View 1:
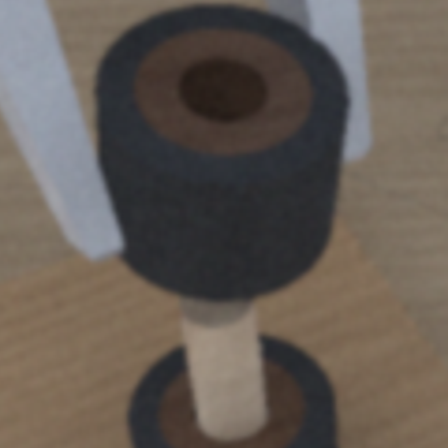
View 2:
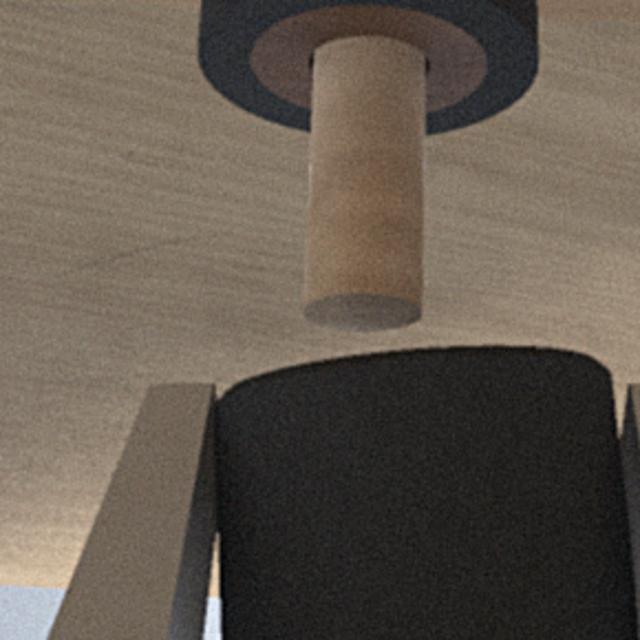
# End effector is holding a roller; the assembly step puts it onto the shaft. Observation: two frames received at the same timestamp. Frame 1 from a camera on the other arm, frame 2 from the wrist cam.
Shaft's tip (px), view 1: (215, 300)

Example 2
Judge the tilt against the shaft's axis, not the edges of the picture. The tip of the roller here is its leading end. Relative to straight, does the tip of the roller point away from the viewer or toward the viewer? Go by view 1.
away

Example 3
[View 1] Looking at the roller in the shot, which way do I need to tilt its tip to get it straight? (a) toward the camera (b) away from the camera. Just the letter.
a
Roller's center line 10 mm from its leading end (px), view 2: (425, 537)
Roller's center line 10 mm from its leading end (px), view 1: (220, 152)
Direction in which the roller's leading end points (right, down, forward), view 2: [-0.09, -0.95, 0.30]
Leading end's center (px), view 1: (217, 216)
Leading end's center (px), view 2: (413, 382)

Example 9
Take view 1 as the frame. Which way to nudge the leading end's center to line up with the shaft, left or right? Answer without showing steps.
Left

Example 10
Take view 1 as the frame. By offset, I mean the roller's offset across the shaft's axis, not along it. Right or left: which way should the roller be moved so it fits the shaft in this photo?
left
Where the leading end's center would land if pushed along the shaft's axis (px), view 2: (414, 287)
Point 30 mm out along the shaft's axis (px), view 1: (185, 90)
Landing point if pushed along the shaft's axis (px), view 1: (223, 258)
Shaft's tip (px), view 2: (363, 313)
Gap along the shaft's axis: 7 mm

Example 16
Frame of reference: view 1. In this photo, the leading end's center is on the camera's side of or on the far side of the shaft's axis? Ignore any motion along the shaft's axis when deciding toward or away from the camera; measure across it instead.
Far side

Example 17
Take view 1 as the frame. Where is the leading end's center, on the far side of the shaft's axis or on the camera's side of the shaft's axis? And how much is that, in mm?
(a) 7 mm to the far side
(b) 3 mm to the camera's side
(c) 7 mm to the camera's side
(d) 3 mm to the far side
a

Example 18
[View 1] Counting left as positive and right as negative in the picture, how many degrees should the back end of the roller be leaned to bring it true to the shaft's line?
7°

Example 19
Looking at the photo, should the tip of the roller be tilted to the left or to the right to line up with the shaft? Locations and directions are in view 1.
To the right.
